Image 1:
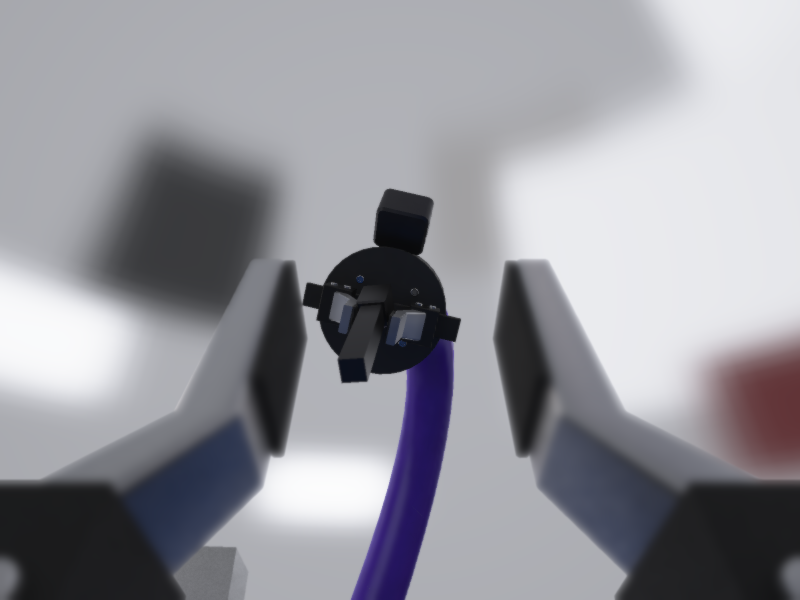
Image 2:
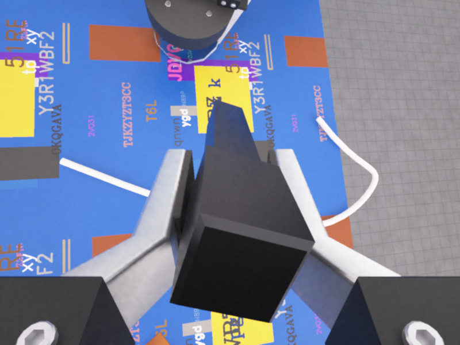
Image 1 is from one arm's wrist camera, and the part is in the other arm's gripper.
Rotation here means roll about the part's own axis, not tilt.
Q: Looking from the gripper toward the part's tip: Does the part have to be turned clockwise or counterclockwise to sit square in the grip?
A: Counterclockwise

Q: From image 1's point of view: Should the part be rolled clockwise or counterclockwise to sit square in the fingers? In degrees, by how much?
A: Clockwise, 18°
